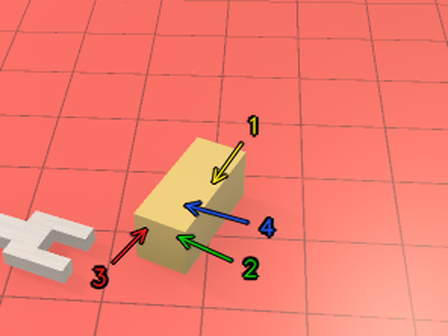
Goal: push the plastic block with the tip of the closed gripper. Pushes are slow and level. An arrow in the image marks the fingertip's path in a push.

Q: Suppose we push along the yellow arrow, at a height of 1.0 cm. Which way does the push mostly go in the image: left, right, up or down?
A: down

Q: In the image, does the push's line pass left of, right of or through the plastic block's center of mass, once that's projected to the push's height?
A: Through it

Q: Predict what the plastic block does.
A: It slides along with almost no turn.
